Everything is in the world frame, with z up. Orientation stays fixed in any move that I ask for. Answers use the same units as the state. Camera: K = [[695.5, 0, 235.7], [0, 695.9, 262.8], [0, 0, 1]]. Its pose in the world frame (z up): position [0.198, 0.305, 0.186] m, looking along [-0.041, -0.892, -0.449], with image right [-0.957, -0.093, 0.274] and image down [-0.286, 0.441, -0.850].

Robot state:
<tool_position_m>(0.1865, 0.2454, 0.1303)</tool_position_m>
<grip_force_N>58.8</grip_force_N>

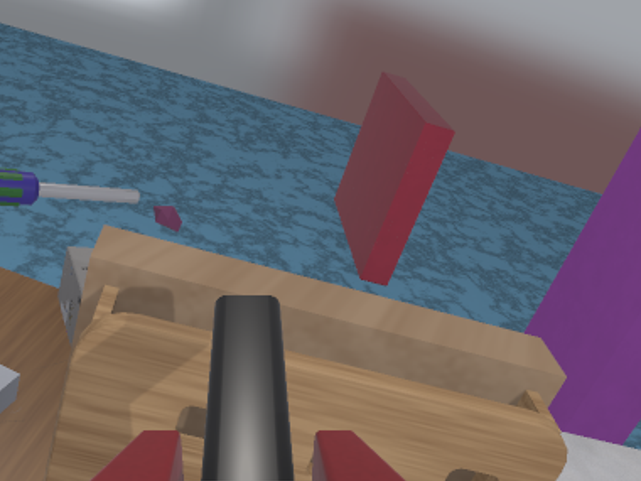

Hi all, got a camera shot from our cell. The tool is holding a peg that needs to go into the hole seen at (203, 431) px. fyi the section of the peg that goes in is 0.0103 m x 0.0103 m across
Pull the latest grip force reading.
58.8 N
